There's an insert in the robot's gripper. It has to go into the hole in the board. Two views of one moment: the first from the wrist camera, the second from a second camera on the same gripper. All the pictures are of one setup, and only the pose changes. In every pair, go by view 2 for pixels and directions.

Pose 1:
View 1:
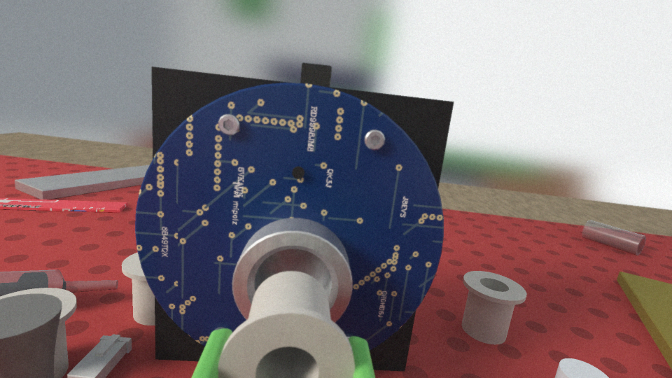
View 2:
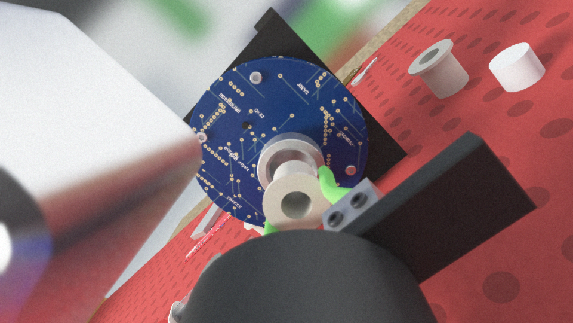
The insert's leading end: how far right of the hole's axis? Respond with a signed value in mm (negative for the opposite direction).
1
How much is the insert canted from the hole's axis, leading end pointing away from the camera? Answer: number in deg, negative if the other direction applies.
2
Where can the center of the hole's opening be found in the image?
x=291, y=172

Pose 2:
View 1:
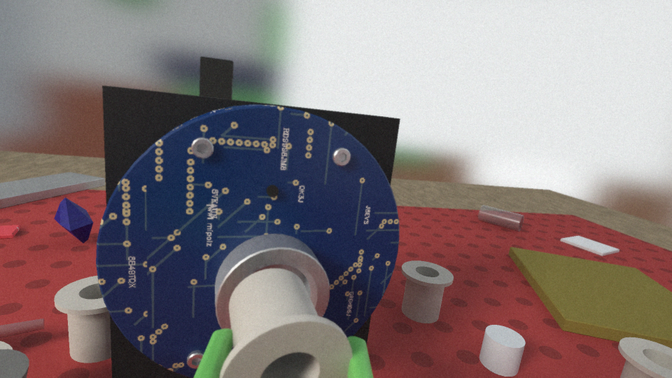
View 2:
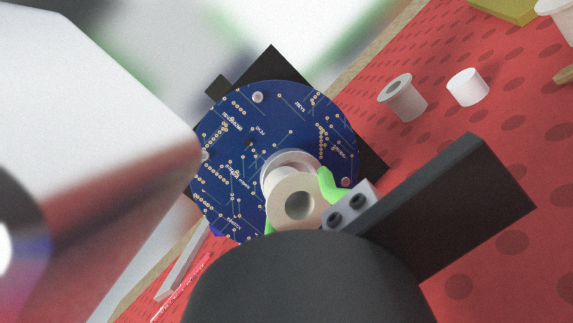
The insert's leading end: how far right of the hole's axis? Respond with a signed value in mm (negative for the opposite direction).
-7
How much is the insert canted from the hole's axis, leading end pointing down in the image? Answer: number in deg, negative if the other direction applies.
-3
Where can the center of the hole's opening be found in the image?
x=294, y=183

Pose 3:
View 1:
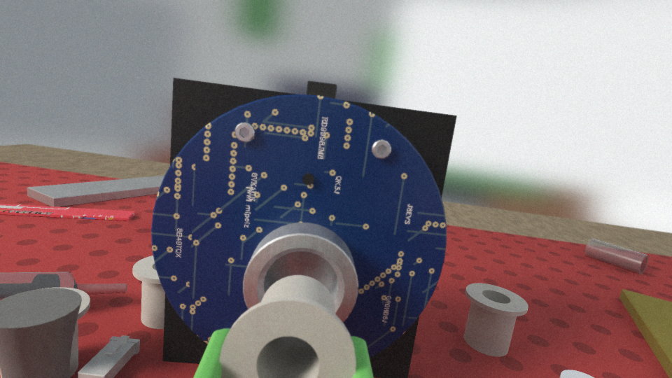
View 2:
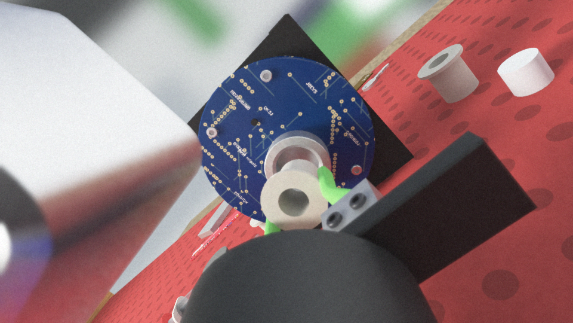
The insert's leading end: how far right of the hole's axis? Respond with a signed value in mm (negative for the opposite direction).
1
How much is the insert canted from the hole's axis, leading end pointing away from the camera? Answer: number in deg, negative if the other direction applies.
2
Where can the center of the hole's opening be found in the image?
x=297, y=169

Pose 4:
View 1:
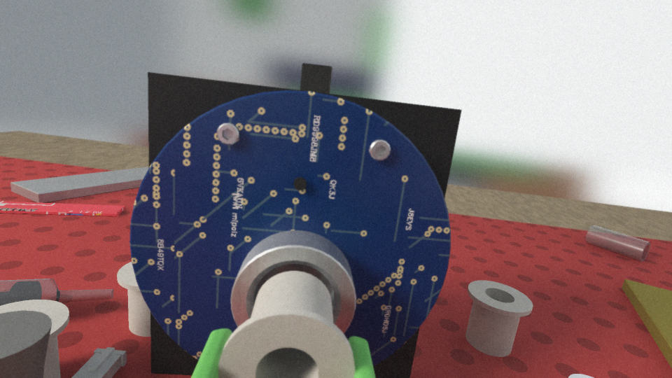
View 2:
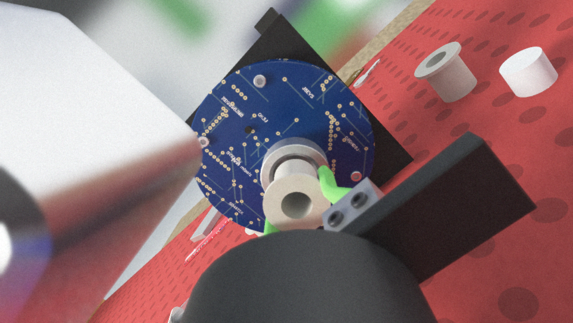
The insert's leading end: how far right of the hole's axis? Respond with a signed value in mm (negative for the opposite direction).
0
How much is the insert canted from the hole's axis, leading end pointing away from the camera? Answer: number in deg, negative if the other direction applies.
0
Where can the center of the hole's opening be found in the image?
x=295, y=178

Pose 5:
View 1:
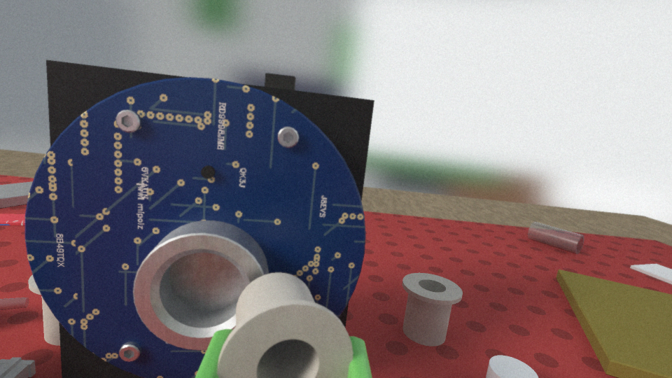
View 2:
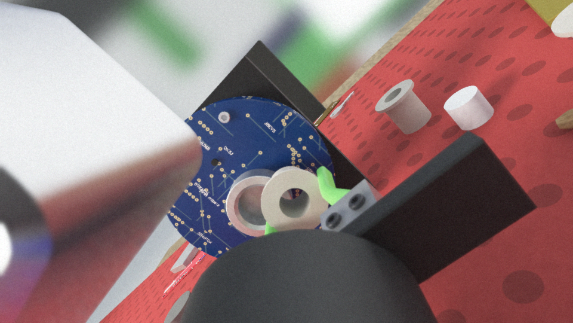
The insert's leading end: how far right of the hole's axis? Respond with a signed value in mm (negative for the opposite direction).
15
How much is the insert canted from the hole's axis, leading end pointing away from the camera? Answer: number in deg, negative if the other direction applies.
7
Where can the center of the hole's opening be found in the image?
x=259, y=207
